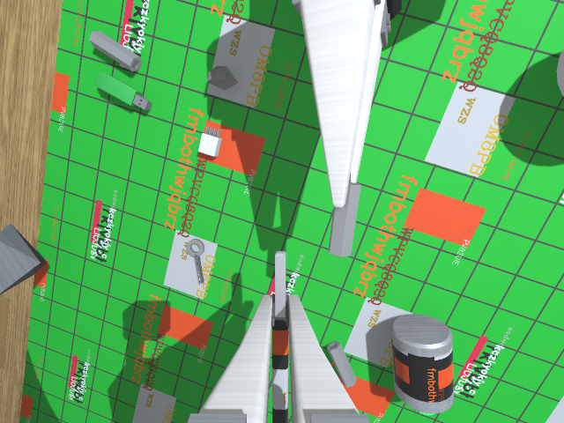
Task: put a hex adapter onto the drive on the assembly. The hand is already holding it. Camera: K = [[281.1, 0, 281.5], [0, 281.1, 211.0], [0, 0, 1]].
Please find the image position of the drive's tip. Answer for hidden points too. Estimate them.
(280, 252)
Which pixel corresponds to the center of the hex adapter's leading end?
(339, 252)
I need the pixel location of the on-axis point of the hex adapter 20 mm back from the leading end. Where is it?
(343, 219)
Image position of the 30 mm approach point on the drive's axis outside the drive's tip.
(280, 201)
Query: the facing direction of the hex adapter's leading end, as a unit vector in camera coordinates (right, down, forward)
[-0.08, 0.97, 0.22]
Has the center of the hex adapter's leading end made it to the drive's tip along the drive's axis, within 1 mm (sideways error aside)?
Yes
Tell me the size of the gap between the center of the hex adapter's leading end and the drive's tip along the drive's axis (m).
0.001
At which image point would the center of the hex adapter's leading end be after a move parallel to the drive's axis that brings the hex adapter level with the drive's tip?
(339, 254)
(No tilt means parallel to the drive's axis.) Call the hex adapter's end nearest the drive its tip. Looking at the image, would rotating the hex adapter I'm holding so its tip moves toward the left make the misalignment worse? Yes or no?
Yes
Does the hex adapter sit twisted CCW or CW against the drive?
It sits twisted 30.2° CW.
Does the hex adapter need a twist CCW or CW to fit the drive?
It needs a 30.2° twist CCW.
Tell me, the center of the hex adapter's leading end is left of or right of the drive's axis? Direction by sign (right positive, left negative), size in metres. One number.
+0.034
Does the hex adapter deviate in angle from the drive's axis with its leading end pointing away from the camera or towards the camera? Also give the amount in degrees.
0.0 deg
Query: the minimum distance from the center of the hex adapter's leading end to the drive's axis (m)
0.034
